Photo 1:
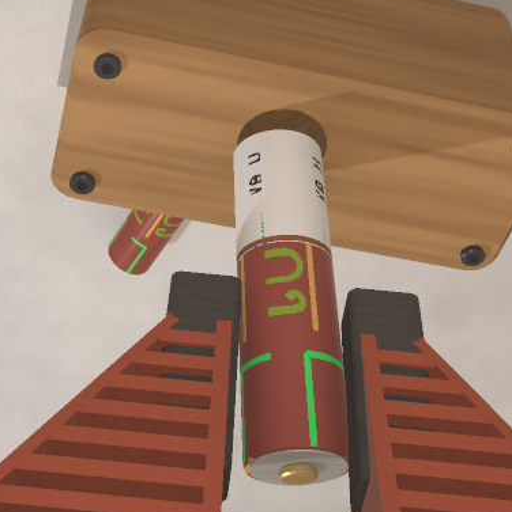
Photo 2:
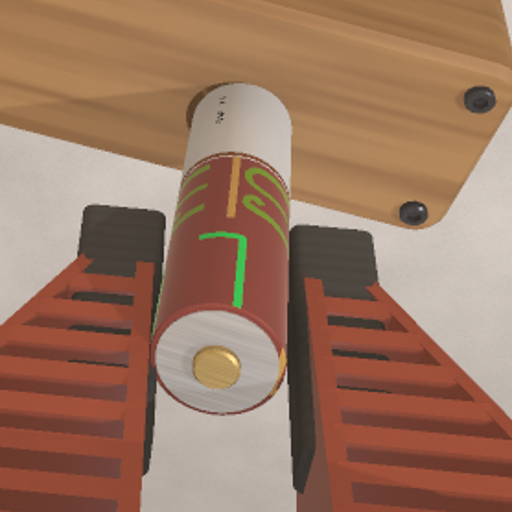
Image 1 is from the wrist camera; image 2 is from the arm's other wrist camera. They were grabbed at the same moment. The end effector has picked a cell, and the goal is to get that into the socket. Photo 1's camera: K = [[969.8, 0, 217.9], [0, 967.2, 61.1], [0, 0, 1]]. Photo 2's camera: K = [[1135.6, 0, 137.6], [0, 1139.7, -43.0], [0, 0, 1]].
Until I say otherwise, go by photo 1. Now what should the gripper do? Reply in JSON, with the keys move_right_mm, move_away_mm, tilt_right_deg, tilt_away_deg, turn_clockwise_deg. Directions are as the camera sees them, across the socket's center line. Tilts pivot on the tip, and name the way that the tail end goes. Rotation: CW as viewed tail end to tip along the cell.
{"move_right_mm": 0.9, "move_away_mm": -0.4, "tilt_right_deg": 0, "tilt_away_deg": -15, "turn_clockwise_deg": 0}
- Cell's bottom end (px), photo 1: (277, 154)
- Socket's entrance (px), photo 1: (281, 145)
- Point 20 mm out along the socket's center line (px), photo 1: (288, 229)
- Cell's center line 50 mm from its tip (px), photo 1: (298, 469)
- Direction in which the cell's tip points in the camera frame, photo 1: [-0.01, -0.75, 0.66]
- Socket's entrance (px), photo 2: (236, 119)
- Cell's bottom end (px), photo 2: (241, 126)
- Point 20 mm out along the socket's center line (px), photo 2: (228, 225)
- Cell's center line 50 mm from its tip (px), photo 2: (216, 363)
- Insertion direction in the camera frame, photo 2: [0.12, -0.58, 0.81]
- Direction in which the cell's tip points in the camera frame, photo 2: [0.14, -0.35, 0.93]
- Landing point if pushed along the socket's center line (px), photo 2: (242, 117)
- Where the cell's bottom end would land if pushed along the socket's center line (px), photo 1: (276, 147)
